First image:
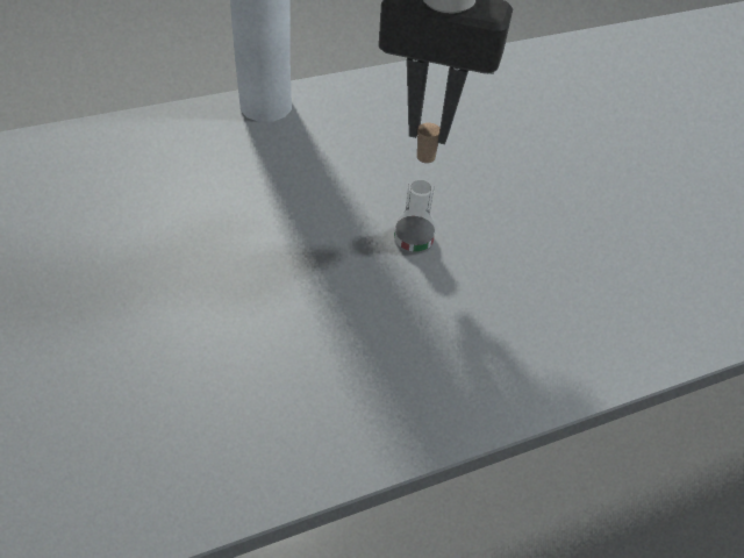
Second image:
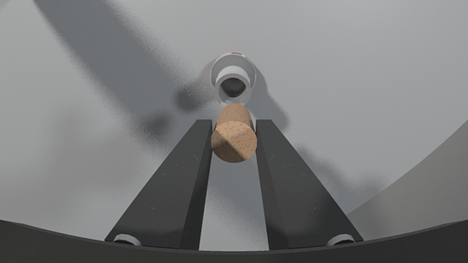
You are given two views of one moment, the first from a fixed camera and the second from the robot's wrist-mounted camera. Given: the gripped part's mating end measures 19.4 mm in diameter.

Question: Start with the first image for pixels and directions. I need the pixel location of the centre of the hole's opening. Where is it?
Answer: (421, 186)
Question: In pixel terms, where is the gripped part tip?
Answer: (426, 157)
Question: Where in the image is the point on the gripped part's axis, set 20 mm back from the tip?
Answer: (428, 140)
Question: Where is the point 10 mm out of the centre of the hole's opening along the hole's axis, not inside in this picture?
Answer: (422, 179)
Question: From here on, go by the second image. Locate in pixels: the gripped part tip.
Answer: (235, 118)
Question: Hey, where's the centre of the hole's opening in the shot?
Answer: (232, 91)
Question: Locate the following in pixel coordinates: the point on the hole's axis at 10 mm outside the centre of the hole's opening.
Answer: (232, 95)
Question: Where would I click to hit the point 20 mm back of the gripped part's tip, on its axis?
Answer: (234, 132)
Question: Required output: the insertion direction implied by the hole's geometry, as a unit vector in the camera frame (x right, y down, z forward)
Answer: [0.00, -0.39, 0.92]
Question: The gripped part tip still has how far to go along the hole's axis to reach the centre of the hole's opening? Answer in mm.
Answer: 42.2 mm
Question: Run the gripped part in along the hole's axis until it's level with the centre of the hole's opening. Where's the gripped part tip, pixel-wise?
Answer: (234, 98)
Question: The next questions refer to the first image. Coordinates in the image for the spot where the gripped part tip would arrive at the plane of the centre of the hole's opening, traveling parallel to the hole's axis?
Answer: (421, 190)
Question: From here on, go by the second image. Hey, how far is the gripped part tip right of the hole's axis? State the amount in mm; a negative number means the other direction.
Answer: 1.4
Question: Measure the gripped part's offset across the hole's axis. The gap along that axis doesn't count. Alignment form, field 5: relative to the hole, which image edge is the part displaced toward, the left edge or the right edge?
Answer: Right edge
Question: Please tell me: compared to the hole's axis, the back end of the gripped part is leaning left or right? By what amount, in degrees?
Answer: 1° left
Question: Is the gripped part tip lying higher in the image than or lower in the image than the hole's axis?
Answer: lower
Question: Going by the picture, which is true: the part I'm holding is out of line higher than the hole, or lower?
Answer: lower
